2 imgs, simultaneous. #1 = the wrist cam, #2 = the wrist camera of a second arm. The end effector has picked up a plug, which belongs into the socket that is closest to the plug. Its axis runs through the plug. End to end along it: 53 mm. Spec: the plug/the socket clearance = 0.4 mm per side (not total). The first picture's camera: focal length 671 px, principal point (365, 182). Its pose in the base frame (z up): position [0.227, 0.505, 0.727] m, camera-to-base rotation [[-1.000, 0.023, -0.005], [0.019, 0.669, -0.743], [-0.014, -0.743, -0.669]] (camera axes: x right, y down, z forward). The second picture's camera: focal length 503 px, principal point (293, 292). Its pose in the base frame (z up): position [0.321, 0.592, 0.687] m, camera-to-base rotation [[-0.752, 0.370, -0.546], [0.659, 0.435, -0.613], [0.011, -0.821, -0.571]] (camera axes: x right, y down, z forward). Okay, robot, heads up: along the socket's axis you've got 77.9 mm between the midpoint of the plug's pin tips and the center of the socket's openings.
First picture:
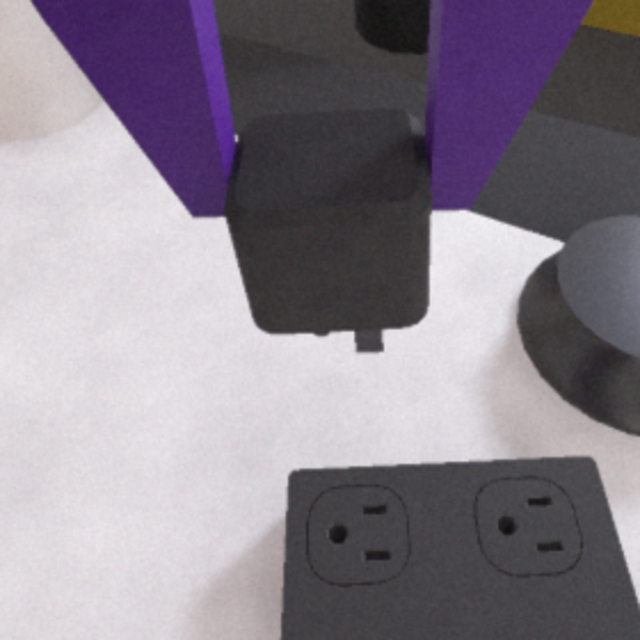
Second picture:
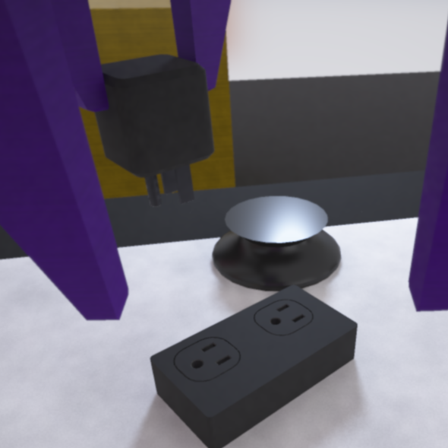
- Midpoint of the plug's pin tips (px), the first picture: (347, 328)
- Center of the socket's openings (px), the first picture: (357, 532)
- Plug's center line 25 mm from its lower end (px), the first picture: (339, 257)
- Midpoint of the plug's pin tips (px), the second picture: (168, 200)
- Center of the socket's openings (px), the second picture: (207, 358)
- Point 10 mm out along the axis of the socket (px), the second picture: (205, 342)
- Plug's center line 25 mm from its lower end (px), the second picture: (158, 142)
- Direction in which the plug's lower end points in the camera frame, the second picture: [0.02, 0.81, 0.59]
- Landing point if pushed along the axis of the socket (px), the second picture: (188, 342)
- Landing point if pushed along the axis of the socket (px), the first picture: (355, 478)
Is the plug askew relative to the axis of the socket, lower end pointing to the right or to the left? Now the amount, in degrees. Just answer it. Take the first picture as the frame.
2° right
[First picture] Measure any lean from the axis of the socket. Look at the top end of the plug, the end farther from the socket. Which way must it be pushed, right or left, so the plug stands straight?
Right
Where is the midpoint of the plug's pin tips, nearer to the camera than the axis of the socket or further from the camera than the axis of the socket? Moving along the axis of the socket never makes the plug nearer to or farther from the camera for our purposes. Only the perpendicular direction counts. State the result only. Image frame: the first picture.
Further
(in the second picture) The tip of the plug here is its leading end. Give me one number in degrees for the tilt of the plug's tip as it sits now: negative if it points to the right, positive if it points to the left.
-2°
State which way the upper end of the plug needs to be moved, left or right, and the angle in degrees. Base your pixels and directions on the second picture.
Right, 2 degrees
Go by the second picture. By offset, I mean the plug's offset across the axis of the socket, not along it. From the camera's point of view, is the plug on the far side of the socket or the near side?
The far side
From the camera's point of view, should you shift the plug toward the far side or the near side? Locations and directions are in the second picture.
The near side
